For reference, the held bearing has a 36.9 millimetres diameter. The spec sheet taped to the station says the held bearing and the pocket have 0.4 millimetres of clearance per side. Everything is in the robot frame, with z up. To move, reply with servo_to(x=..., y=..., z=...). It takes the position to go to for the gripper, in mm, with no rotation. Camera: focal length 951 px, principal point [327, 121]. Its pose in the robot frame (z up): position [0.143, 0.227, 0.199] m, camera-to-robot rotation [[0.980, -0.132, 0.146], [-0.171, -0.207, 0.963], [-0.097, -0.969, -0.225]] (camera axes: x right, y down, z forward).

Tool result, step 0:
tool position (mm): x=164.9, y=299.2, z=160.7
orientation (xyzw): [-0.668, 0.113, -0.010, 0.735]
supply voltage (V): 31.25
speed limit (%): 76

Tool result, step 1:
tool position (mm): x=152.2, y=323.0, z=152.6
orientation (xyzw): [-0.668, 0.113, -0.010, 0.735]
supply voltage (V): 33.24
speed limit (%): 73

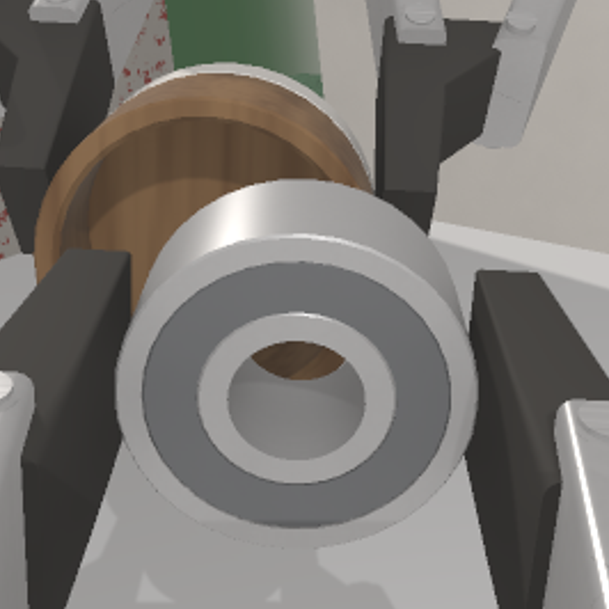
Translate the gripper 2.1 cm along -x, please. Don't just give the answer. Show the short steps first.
Now at x=152.2, y=323.0, z=152.6
Move by x=-21.0, y=0.0, z=0.0
x: 152.2 - 21.0 = 131.2
y: 323.0 + 0.0 = 323.0
z: 152.6 + 0.0 = 152.6
=> servo_to(x=131.2, y=323.0, z=152.6)
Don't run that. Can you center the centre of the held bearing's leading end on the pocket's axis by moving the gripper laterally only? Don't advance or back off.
servo_to(x=140.3, y=325.3, z=156.7)
